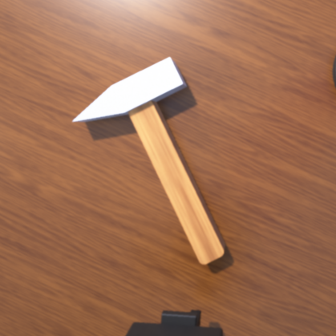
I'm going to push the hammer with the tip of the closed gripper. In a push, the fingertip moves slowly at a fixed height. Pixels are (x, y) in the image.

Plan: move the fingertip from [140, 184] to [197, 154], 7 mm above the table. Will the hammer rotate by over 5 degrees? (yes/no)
yes
